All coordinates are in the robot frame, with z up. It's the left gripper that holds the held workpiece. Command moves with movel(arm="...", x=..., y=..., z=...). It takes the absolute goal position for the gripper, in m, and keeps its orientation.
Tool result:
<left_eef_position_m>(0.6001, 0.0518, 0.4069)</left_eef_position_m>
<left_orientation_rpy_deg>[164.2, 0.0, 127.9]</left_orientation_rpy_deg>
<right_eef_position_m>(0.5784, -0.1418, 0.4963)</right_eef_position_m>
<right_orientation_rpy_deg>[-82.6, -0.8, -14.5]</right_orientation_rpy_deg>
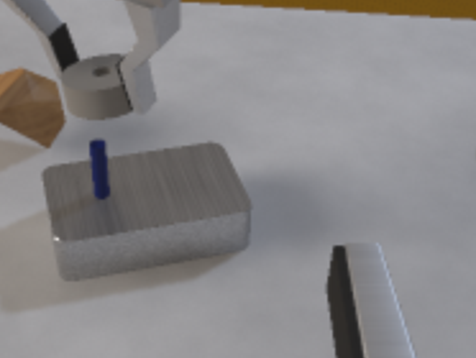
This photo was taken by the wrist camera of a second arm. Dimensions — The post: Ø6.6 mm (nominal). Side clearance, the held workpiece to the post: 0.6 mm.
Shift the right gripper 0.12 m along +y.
movel(arm="right", x=0.5784, y=-0.0218, z=0.4963)
